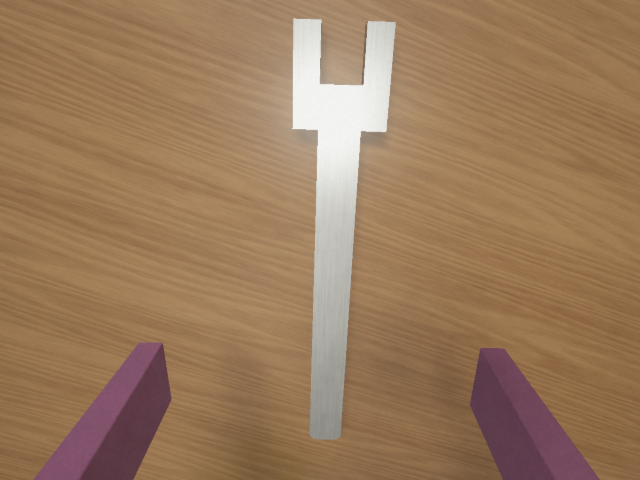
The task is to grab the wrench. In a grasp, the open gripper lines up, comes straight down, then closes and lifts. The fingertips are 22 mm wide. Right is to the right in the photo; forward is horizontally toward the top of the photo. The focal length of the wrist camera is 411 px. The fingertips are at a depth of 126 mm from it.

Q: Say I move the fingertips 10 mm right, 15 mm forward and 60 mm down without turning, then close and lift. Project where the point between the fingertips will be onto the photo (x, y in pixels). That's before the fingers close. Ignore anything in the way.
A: [345, 252]

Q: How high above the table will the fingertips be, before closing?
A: 5 mm

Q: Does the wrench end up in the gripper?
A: Yes
